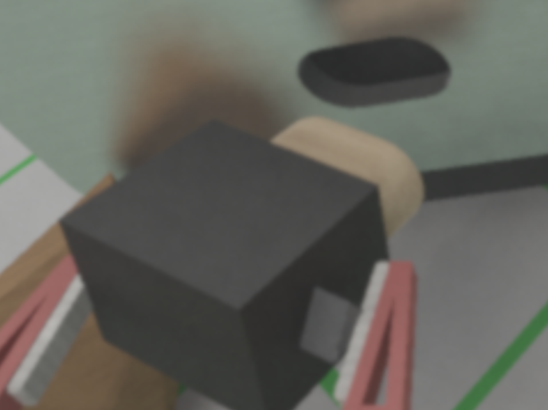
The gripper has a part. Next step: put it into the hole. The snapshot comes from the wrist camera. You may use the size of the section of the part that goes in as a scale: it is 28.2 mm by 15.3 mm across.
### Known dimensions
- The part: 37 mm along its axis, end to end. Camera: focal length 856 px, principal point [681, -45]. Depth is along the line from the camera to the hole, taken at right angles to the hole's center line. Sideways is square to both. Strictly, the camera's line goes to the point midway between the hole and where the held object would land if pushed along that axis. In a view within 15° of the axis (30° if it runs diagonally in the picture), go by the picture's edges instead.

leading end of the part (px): [360, 162]
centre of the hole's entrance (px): [374, 73]
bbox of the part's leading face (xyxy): [300, 117, 423, 208]
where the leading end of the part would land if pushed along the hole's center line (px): [386, 93]
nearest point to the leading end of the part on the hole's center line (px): [346, 142]
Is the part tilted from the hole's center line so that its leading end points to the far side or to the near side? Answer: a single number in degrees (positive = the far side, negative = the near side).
1
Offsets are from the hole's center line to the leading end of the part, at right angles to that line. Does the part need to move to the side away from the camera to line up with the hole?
No
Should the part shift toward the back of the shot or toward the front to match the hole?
Toward the front
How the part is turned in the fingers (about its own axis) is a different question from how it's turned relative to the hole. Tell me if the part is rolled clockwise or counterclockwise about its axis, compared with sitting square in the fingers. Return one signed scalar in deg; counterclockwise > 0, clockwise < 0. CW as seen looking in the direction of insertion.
-3
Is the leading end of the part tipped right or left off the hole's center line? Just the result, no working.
right
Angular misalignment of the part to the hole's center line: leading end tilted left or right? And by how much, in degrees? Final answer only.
right, 26°
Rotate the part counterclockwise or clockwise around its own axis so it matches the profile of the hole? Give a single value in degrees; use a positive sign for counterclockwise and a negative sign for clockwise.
14
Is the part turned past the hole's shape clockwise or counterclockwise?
clockwise
